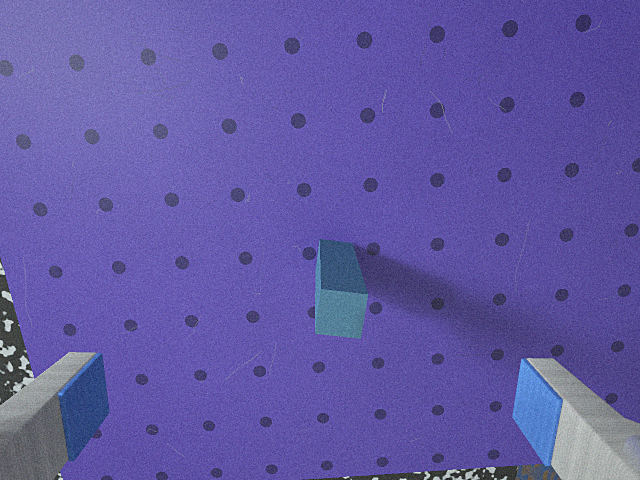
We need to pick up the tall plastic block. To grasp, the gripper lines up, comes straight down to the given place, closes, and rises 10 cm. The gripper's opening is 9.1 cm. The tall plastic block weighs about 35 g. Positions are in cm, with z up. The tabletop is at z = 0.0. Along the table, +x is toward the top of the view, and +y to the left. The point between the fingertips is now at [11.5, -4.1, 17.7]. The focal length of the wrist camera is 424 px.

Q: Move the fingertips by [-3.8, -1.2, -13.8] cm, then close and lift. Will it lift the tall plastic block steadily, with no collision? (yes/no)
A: yes

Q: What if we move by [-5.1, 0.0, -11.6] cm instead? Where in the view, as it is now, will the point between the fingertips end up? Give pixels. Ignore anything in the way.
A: [315, 339]

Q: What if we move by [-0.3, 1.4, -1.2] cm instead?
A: [257, 366]
